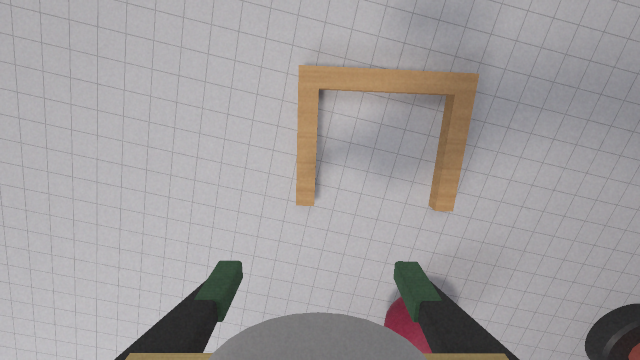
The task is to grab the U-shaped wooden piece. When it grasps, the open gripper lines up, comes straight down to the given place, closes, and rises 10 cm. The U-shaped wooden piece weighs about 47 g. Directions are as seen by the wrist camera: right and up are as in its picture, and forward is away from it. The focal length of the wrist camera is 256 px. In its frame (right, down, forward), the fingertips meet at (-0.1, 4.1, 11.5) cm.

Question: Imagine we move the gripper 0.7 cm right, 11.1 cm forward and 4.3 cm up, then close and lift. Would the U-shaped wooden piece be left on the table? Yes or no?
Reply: No
